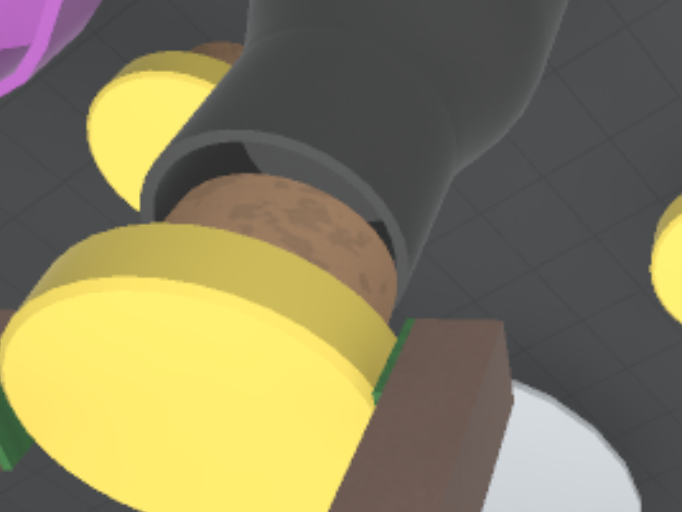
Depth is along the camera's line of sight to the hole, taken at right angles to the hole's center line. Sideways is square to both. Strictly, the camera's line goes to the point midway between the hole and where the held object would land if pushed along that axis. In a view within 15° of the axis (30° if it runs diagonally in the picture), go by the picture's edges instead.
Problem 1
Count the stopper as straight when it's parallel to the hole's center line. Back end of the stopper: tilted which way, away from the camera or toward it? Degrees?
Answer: Away from the camera, 2°

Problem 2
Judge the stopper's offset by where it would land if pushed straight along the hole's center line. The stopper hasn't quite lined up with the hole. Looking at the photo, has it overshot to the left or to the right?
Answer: It has overshot to the right.

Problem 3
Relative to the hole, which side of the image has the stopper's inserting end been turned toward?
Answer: Left

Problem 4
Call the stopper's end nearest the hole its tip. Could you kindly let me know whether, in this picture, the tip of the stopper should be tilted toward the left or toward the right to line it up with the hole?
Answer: The tip should be tilted toward the right.

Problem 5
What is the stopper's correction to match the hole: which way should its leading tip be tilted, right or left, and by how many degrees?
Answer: Right, 2 degrees
